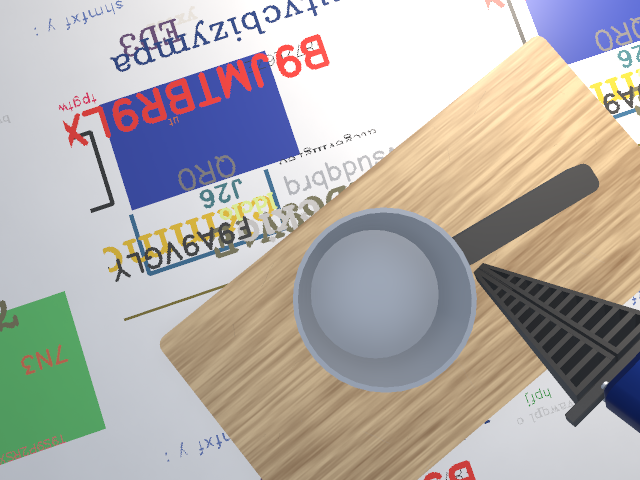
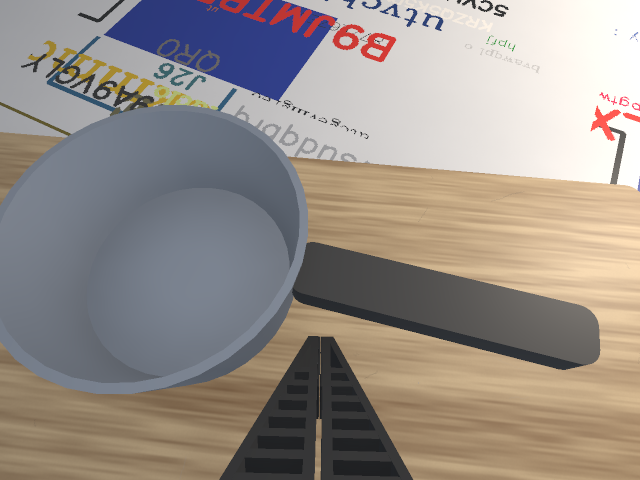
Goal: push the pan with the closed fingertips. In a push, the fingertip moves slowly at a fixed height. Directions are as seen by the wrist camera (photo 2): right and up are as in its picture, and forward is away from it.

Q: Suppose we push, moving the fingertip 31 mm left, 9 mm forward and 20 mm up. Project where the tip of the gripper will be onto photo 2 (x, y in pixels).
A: (251, 301)

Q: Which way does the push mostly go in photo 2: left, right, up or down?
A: left

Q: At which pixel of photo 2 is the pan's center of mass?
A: (193, 262)

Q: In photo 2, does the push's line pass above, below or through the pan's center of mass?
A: Through it

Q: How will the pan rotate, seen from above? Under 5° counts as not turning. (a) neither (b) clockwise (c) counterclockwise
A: a
